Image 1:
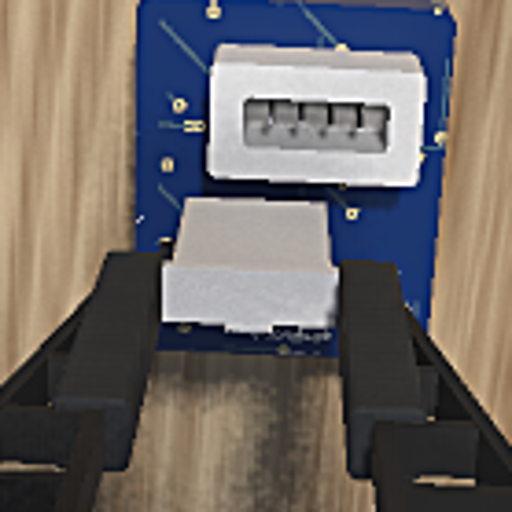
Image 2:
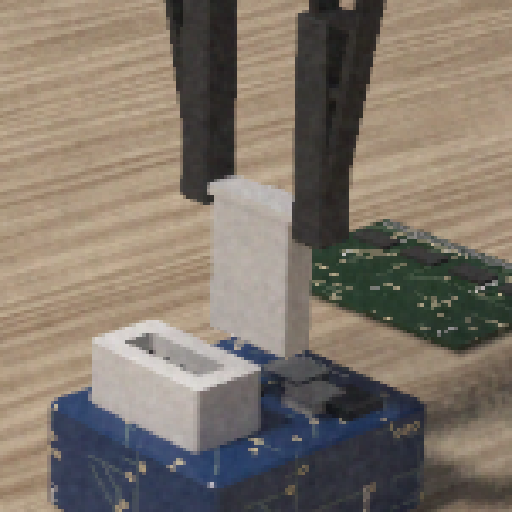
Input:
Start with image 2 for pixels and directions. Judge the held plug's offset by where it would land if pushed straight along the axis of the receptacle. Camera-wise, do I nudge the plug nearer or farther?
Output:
nearer

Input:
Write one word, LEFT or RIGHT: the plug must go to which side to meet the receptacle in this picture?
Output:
LEFT

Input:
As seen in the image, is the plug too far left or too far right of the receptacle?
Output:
Too far right

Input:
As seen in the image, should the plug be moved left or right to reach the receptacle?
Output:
Left
